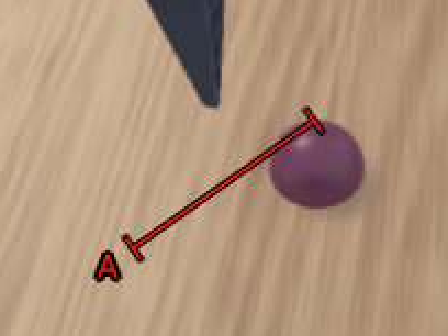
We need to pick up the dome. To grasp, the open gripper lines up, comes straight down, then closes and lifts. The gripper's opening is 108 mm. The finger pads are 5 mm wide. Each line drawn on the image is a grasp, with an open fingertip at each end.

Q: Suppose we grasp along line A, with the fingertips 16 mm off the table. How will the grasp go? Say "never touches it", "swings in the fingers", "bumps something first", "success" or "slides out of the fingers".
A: bumps something first
